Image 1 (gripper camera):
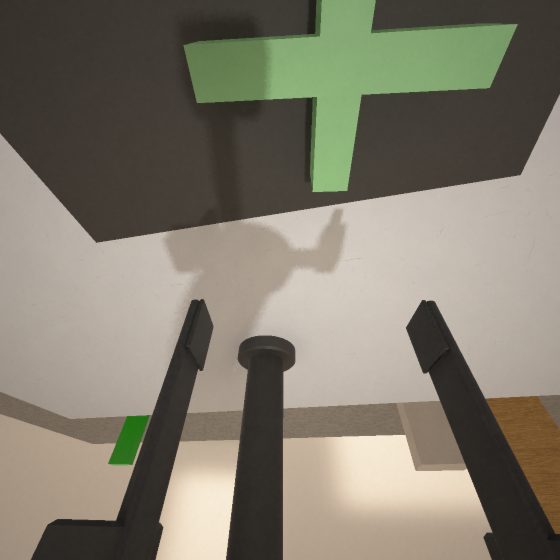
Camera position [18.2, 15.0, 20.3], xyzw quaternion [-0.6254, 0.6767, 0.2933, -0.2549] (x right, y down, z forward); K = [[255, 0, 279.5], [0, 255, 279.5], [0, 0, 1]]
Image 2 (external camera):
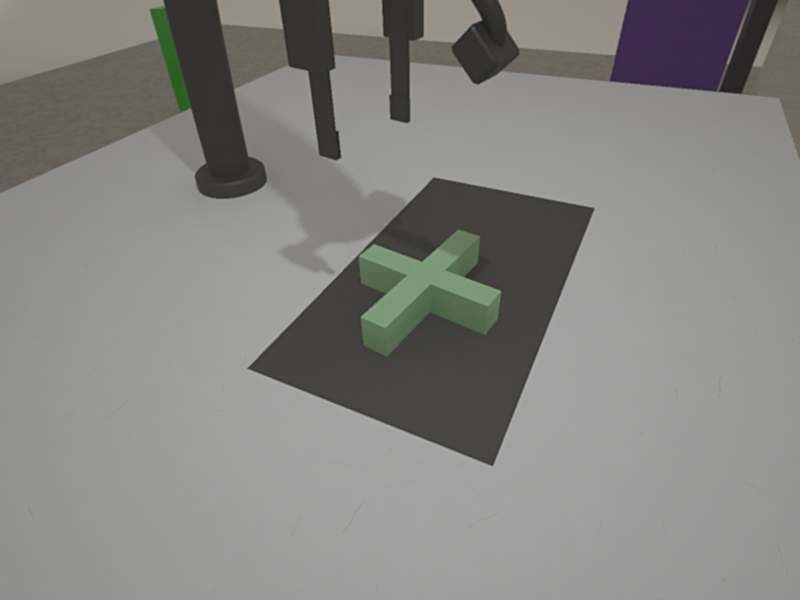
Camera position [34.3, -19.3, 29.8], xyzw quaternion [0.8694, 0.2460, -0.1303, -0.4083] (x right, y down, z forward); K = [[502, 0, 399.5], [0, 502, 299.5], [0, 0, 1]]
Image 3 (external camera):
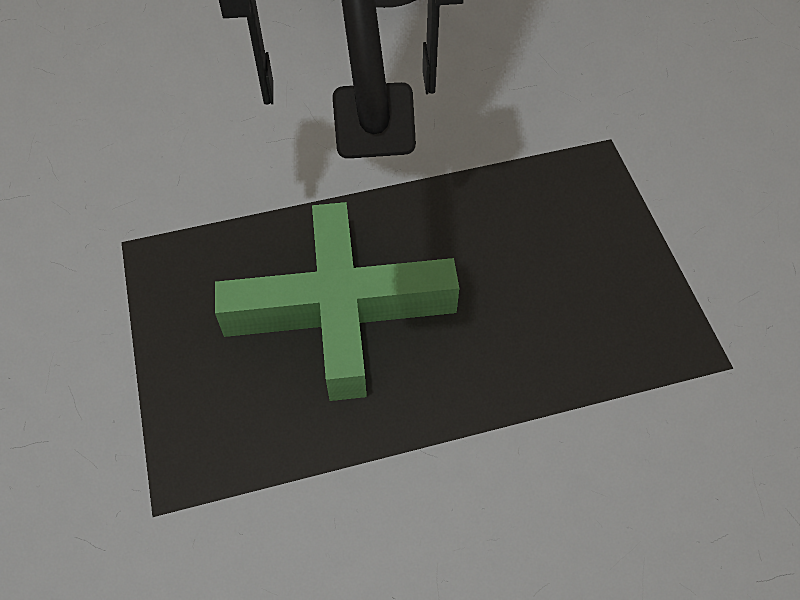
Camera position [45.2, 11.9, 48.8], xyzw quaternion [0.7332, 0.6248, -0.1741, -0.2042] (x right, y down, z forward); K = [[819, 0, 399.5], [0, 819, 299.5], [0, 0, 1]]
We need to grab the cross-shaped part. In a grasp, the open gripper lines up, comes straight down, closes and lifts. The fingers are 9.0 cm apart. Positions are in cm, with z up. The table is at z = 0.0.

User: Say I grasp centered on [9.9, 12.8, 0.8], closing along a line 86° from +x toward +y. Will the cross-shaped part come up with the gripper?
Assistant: Yes
